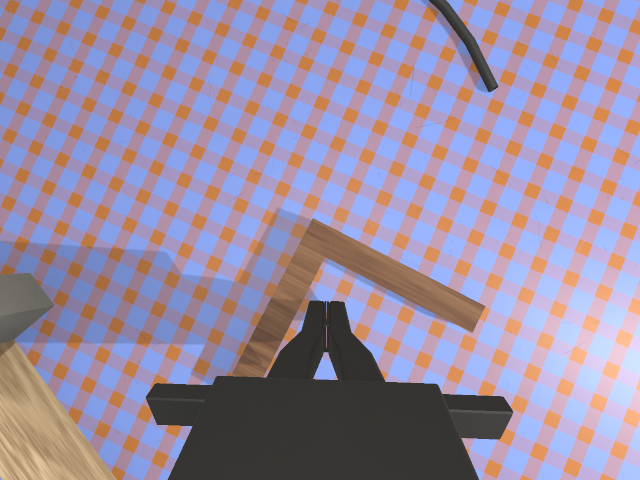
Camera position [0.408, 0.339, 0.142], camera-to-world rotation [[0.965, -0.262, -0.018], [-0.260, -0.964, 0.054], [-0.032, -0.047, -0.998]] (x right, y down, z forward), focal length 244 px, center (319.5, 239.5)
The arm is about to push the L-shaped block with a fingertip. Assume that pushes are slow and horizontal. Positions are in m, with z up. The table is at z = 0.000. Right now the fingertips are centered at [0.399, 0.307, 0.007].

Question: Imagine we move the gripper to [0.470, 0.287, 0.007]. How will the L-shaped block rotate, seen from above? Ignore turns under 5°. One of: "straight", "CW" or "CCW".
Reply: CCW
